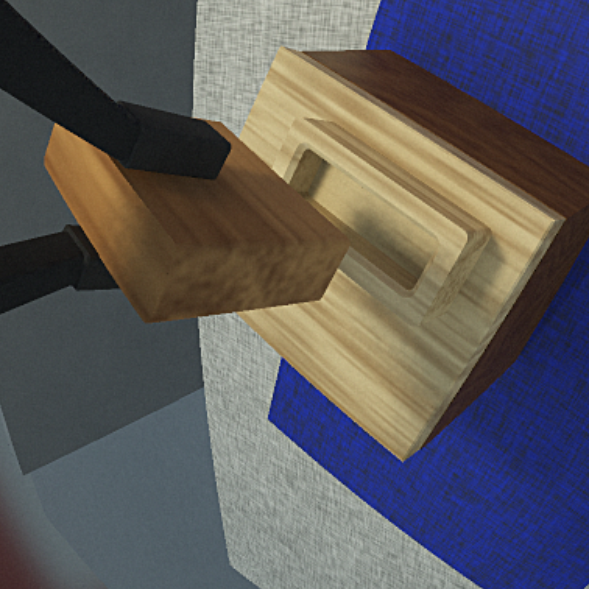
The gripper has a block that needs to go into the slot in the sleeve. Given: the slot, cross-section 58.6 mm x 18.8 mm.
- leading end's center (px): (263, 204)
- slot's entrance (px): (351, 216)
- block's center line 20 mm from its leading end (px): (202, 201)
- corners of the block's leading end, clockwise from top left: (218, 119), (352, 241), (318, 303), (194, 175)
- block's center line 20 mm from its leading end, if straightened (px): (205, 206)
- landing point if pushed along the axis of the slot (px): (359, 201)
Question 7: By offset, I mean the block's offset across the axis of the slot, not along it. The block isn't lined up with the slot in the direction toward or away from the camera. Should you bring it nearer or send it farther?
Farther
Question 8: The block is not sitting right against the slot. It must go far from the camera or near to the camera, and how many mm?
Far from the camera, by 3.1 mm.
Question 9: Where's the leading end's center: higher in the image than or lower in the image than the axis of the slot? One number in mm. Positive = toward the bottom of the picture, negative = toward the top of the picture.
-4.7
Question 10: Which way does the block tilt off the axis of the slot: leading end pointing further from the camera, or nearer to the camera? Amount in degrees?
nearer, 3 degrees
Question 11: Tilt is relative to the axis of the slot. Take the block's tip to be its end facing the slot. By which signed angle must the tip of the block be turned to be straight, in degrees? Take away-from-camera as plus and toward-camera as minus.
+3°
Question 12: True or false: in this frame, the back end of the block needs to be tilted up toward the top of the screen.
False
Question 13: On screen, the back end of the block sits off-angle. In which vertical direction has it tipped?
Up
